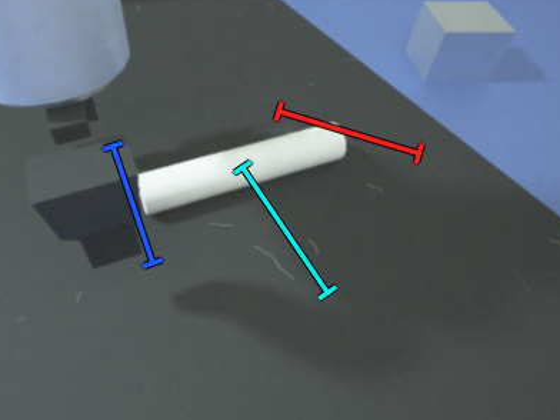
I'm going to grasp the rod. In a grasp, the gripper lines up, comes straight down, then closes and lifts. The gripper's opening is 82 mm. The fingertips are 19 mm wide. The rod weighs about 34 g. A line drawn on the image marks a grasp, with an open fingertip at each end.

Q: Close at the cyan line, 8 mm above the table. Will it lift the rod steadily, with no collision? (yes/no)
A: no
